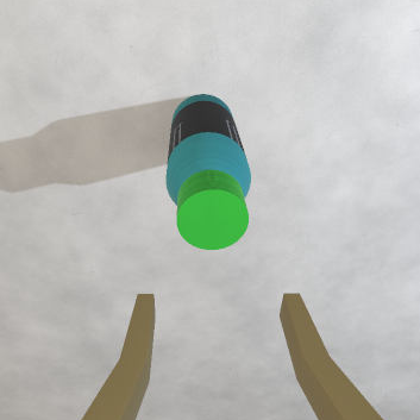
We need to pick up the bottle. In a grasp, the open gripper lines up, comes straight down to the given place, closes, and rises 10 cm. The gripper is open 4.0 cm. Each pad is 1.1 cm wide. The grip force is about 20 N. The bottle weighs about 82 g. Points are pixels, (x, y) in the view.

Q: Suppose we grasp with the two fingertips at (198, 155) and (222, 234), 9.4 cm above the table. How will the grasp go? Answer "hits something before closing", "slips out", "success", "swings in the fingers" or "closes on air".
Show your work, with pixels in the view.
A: Way in: clear.
The fingers overlap it by 1.7 cm from their tips.
Width at the pads: 2.7 cm
Once gripped, the pads press on it head-on.
Weight: about 82 g
Center of mass: (206, 157), 0.1 cm horizontally from the middle of where it's gripped
The pads can hold that.
Answer: success
